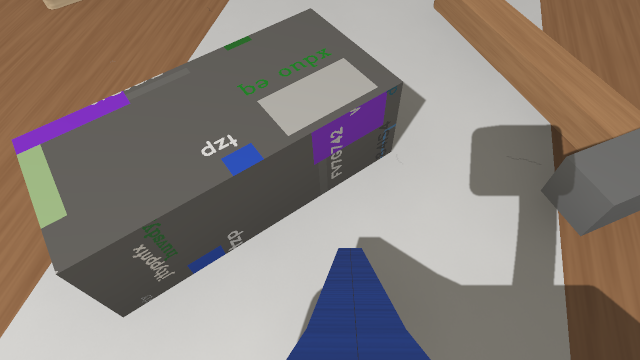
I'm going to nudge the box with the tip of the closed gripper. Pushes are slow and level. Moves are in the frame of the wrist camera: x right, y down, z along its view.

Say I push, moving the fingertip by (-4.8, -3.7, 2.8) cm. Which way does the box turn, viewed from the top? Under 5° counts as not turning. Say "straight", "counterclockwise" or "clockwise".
straight

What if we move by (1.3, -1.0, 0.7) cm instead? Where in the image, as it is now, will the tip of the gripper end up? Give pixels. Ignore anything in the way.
(380, 238)

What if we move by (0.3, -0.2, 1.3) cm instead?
(353, 252)
